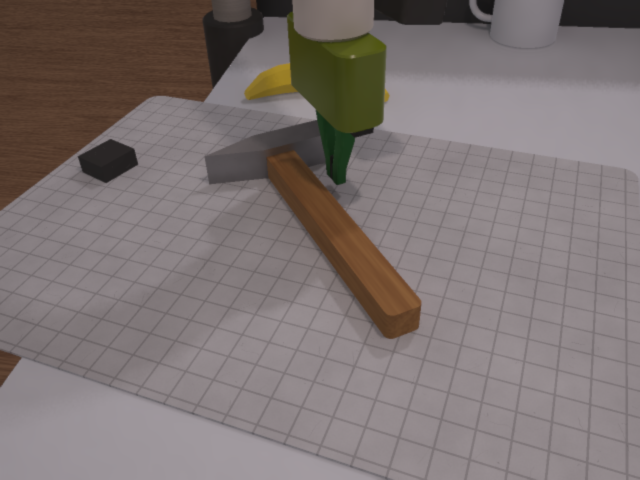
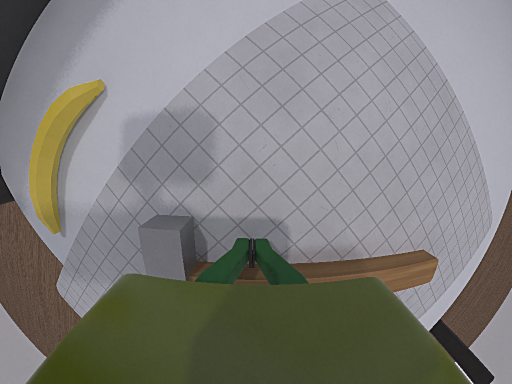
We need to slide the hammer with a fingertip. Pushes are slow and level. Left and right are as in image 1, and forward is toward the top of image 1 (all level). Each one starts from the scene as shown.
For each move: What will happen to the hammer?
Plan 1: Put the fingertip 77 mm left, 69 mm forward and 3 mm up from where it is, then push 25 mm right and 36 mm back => It slides along with almost no turn.
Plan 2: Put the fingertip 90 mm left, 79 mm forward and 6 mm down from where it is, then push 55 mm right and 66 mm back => It slides along with almost no turn.
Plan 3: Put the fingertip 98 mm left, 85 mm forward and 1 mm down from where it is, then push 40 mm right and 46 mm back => It slides along with almost no turn.
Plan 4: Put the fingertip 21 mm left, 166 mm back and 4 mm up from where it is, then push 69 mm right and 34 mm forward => It slides, and turns counterclockwise by about 15° (seen from above).
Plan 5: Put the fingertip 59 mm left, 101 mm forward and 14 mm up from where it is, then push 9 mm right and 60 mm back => It slides along with almost no turn.
